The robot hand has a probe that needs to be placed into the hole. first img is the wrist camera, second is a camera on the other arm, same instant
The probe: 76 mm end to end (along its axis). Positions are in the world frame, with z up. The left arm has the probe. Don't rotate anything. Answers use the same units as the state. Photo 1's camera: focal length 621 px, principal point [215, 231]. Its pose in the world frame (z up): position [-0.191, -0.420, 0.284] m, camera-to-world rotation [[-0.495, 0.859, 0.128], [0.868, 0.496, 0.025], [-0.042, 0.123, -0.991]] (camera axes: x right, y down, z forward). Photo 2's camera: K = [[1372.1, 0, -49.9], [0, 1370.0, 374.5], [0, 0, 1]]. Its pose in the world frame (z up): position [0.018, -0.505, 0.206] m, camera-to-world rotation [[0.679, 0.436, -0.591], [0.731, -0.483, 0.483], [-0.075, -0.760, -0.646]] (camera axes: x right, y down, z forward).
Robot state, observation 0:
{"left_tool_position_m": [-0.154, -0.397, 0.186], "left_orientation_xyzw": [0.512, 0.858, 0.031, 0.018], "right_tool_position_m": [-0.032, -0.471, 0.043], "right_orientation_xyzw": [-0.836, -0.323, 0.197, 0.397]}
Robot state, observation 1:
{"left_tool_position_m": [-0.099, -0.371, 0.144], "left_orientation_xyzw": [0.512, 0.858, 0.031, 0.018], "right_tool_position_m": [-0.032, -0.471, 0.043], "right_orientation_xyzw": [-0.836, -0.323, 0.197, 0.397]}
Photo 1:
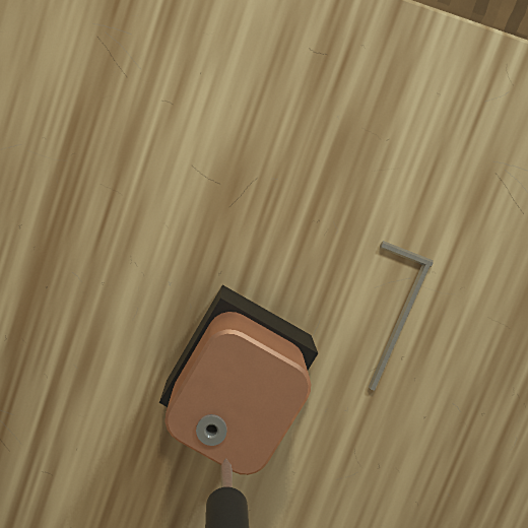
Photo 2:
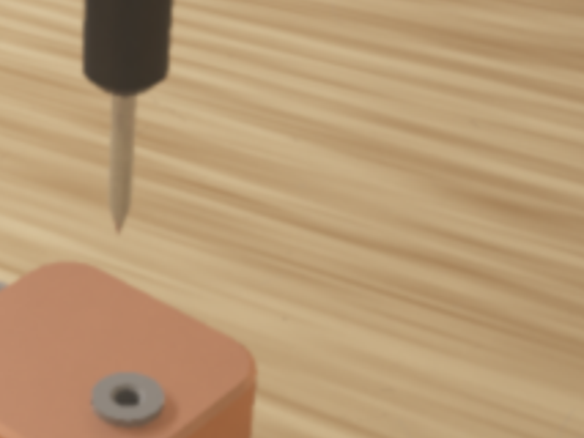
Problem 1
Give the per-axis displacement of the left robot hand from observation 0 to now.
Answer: [0.055, 0.026, -0.042]
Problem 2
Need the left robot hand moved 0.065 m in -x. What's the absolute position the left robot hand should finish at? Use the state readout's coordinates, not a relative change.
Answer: [-0.164, -0.371, 0.144]
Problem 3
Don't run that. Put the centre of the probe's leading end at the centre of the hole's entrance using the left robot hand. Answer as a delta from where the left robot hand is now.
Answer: [0.006, -0.004, -0.027]
